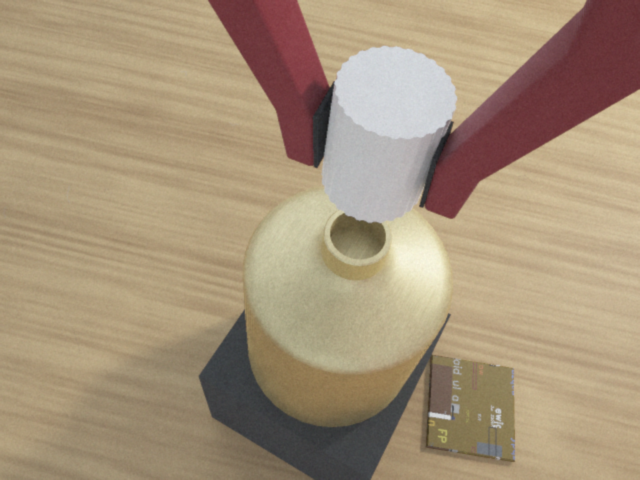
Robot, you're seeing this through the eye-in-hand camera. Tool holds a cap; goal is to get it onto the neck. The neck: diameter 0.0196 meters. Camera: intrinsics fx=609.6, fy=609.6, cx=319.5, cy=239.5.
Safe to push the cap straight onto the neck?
Yes. It's lined up and straight, so guide it straight on.

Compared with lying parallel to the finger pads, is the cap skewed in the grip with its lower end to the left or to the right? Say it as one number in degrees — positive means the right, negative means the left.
-4

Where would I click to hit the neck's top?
(358, 234)

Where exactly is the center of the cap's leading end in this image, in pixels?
(371, 179)

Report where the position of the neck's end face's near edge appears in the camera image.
(350, 263)

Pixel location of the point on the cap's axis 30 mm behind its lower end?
(395, 93)

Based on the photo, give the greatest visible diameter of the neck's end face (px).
69 px

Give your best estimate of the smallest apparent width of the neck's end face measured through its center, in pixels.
59 px

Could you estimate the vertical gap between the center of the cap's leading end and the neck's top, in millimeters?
27.0 mm

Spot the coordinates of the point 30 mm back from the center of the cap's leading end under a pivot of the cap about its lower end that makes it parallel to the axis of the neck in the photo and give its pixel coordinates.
(393, 93)

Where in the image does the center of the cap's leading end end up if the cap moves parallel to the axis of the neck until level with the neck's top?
(357, 234)

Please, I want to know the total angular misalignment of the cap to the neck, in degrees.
0 deg
